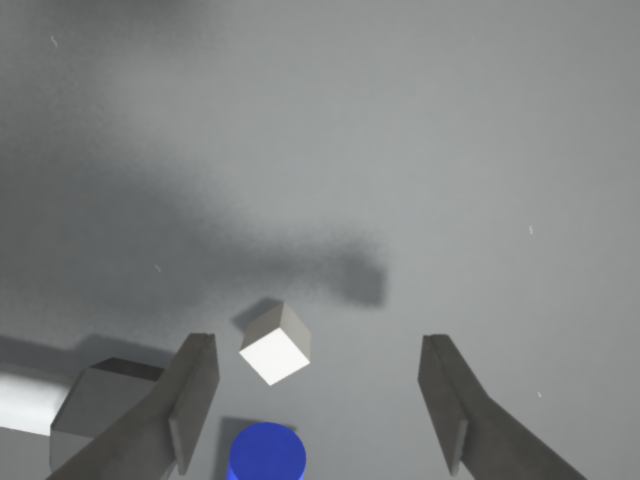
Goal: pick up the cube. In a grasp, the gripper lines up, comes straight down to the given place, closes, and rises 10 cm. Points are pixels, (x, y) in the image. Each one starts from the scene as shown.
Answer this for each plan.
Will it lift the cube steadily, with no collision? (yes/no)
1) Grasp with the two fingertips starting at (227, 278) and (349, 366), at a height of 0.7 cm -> yes
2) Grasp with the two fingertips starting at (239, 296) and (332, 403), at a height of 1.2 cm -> yes
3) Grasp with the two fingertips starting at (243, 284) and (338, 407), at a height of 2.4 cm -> no
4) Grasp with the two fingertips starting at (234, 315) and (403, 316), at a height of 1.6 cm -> no
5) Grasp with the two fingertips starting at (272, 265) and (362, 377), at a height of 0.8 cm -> no
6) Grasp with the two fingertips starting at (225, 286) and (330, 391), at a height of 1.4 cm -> yes
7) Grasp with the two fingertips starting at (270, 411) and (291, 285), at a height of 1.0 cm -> yes
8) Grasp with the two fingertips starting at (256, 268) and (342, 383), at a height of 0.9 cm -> yes
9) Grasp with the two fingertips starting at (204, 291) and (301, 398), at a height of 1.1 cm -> yes
